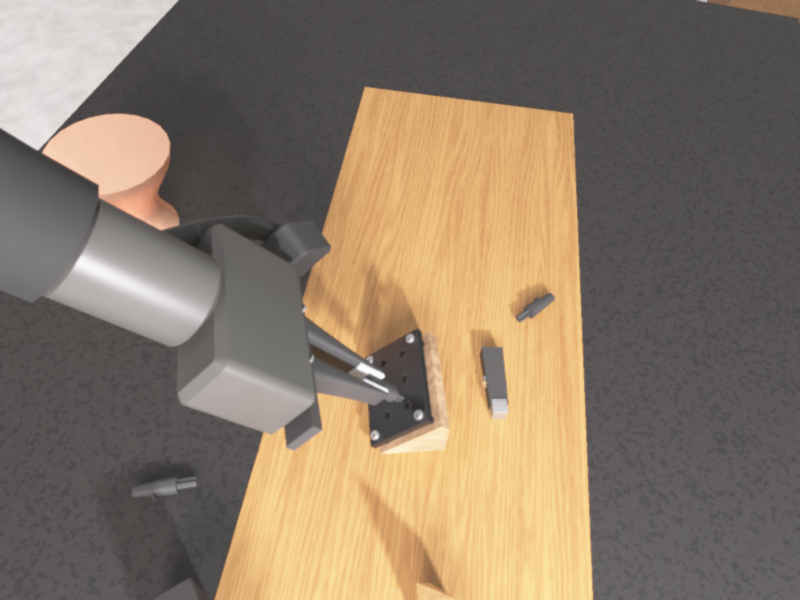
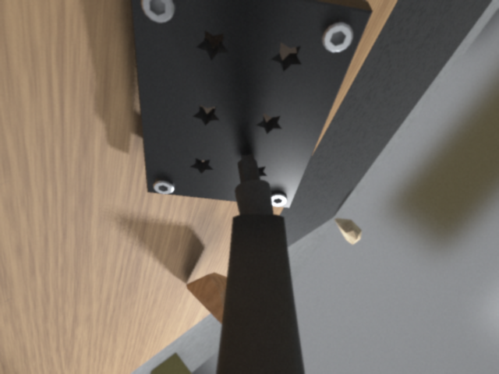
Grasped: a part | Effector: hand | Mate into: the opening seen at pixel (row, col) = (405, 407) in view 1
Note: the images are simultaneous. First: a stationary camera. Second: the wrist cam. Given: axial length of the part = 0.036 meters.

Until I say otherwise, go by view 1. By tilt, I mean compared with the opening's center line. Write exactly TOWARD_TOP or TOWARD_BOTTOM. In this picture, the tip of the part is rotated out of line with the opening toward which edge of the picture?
TOWARD_BOTTOM
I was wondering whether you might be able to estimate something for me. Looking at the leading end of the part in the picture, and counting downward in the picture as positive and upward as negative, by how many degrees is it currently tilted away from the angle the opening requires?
+3.3°
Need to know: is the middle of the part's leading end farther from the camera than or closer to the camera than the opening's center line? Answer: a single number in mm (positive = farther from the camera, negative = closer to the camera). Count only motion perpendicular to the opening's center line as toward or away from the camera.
6.4
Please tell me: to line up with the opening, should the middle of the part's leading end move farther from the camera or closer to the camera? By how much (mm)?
Closer, 6.4 mm
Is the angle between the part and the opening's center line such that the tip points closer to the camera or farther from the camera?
Farther
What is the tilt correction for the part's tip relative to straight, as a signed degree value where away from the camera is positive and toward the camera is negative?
-9.2°
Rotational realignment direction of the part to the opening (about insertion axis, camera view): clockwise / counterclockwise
clockwise
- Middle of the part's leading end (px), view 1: [400, 399]
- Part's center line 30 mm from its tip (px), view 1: [373, 383]
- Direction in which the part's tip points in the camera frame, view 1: [0.53, 0.42, 0.74]
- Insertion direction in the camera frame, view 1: [0.66, 0.40, 0.64]
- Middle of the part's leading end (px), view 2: [246, 159]
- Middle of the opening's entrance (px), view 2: [256, 172]
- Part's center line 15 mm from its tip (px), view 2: [254, 204]
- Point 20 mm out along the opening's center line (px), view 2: [257, 229]
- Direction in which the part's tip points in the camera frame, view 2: [-0.15, -0.80, 0.58]
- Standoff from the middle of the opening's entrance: 0.6 mm
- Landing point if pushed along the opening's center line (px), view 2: [246, 157]
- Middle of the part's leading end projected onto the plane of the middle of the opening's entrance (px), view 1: [401, 399]
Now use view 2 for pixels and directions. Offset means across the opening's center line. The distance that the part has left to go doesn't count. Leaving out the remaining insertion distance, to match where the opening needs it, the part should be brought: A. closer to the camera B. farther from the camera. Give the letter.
B
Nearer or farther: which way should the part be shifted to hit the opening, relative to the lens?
Farther
